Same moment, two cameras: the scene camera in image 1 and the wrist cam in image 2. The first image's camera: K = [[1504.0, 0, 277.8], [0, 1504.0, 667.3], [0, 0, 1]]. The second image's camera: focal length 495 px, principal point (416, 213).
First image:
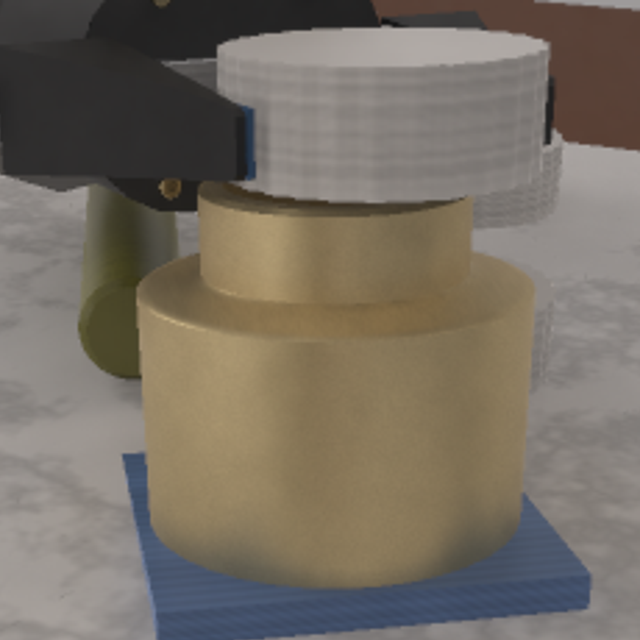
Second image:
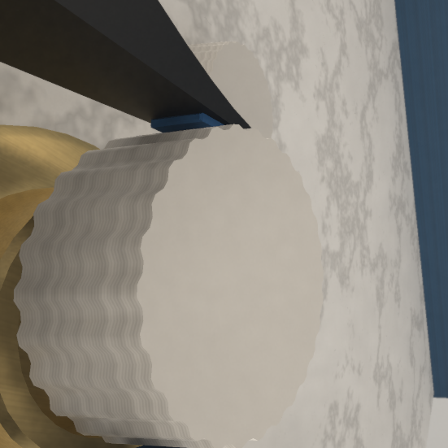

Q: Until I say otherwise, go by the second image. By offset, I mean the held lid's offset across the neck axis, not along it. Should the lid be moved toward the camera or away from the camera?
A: toward the camera
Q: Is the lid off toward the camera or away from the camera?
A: away from the camera
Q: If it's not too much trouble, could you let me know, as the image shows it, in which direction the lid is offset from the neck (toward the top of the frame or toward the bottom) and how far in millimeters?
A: Toward the top of the frame, 6 mm
